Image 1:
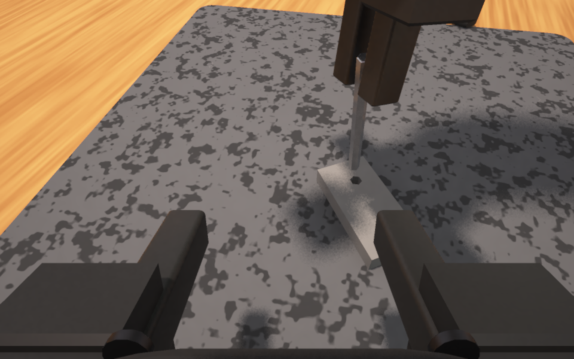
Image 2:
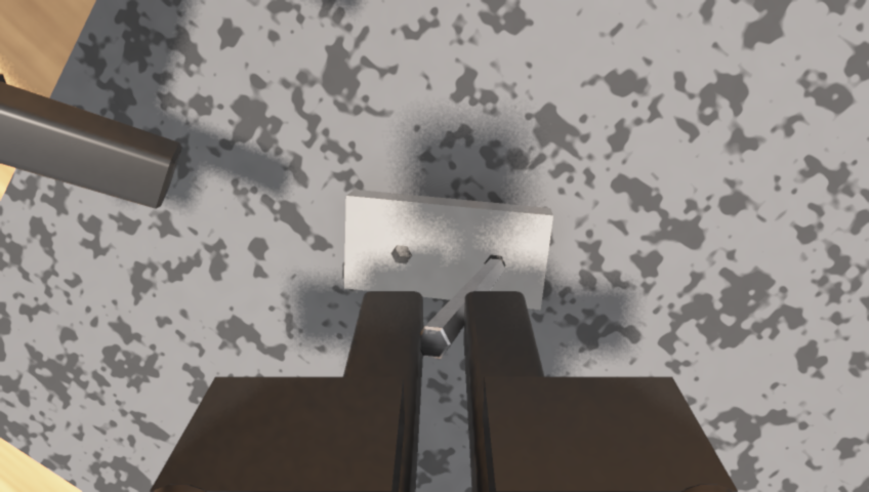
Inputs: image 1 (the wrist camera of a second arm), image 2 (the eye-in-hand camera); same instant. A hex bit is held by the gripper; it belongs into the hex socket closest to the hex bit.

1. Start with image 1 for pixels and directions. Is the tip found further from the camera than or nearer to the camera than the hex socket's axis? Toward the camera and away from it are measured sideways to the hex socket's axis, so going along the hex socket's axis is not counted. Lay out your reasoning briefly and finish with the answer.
Image 1: tip at (353, 166), hex socket at (355, 180)
Image 2: tip at (495, 267), hex socket at (495, 264)
Let g be the gap along the axis, d the offset away from image 1's camera, and s the offset to the right in image 1
s ≈ -2.2 mm
In image 1 it looks 5.8 mm out along the axis: 0.67 g + 0.74 d + 0.01 s = 5.8
In image 2 it looks 0.1 mm across the axis (right is positive): 0.78 d - 0.62 s = 0.1
Solving: g = 10.5 mm, d = -1.6 mm
So: nearer

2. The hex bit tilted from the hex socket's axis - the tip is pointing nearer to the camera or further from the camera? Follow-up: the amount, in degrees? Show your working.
If it were straight, the hex bit would be seen about 44° from end-on
It's seen about 33° from end-on
Its tail end leans 44 - 33 = 11° nearer to the camera, so its tip points further from the camera
So: further, 11 degrees

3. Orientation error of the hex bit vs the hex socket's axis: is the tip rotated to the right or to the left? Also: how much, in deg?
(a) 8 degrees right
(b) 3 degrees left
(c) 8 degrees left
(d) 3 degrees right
d

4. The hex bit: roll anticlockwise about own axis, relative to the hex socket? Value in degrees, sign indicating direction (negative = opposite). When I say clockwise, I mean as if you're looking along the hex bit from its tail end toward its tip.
+4

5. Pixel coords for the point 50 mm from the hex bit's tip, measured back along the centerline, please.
(362, 84)

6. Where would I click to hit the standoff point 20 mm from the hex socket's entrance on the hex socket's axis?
(362, 149)

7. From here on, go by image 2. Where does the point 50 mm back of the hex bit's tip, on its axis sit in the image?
(450, 322)

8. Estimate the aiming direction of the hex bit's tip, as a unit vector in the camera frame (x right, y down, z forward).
[0.23, -0.12, 0.97]

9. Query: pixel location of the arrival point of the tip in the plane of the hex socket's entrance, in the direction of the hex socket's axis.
(496, 254)

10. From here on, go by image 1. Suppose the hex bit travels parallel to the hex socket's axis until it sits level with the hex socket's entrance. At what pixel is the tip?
(350, 181)
